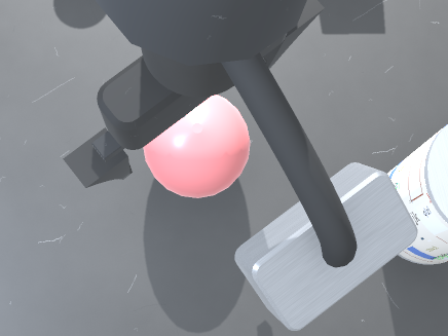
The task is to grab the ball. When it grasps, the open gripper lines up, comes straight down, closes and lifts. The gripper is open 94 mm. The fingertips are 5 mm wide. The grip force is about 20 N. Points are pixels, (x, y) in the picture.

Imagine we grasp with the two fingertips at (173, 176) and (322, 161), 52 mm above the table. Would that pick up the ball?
No
